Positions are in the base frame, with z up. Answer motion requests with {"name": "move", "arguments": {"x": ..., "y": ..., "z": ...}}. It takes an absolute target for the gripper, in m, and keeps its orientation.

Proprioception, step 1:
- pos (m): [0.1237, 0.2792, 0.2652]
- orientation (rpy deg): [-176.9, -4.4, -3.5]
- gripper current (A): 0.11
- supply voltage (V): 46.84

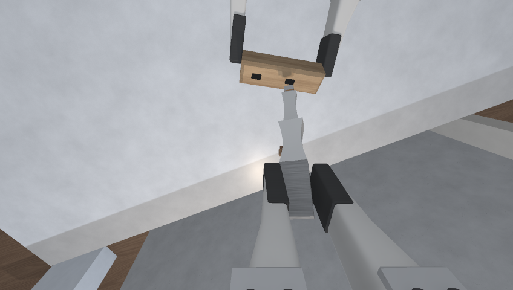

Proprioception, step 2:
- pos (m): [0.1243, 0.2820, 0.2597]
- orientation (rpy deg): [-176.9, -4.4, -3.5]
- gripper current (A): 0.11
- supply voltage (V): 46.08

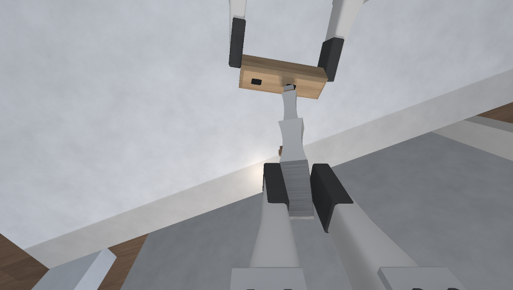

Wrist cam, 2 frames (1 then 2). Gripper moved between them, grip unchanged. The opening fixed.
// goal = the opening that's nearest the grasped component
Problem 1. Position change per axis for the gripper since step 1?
[0.0006, 0.0028, -0.0055]

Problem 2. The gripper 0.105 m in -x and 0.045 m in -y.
{"name": "move", "arguments": {"x": 0.0193, "y": 0.2370, "z": 0.2597}}
